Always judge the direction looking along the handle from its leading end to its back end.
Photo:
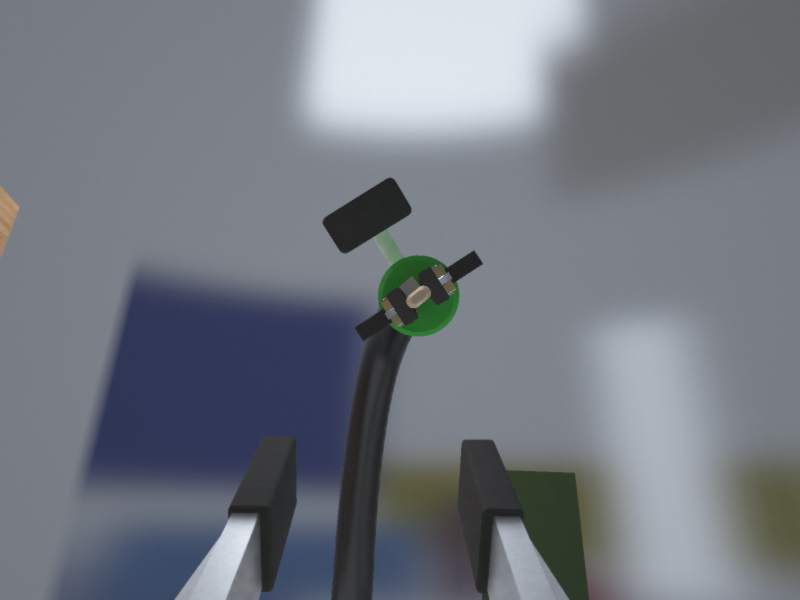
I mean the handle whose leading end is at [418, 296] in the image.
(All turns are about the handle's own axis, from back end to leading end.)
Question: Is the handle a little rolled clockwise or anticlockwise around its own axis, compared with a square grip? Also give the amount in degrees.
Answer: anticlockwise, 6°
